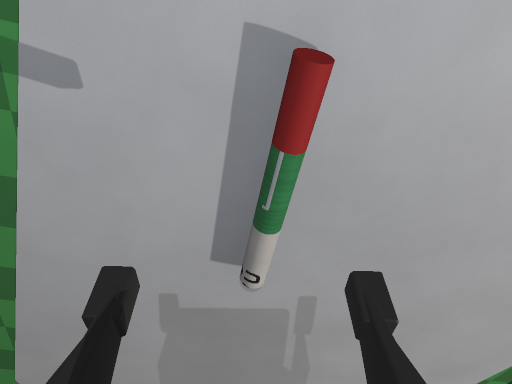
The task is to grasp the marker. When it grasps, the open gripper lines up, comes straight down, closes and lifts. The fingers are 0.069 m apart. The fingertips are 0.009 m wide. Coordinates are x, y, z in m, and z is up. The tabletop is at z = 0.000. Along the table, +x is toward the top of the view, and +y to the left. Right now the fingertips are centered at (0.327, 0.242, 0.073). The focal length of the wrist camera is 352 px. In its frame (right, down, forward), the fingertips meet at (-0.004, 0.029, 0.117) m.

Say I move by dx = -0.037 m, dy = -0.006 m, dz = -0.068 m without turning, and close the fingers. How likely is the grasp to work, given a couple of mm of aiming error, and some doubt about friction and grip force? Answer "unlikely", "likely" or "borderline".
likely
